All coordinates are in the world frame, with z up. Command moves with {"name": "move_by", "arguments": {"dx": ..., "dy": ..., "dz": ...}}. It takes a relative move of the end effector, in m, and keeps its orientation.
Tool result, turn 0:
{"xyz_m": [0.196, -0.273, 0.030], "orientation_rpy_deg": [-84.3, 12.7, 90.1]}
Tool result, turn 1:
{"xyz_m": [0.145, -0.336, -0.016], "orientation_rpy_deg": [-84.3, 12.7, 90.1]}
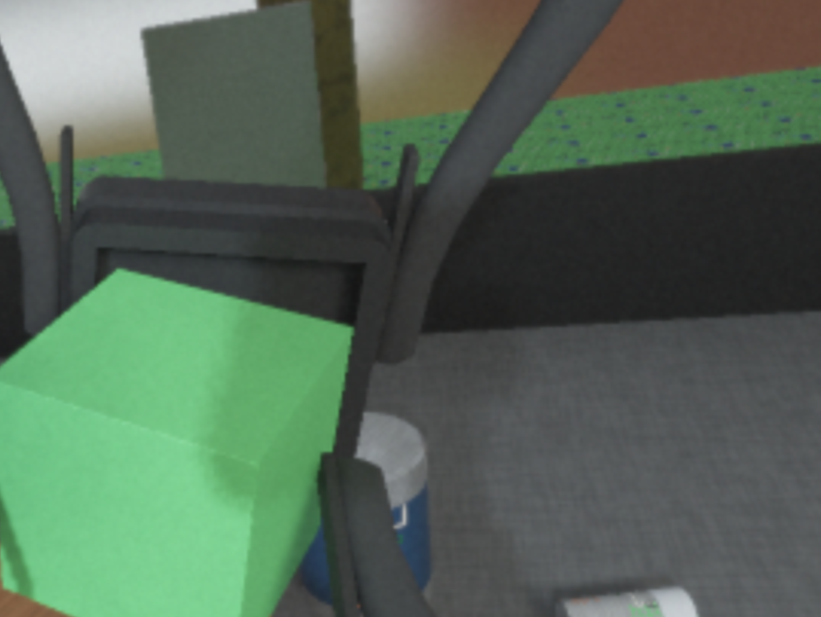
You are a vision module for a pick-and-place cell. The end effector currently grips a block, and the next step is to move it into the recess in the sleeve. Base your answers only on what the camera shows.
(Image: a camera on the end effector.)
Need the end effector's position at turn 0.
[0.196, -0.273, 0.030]

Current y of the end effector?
-0.336 m
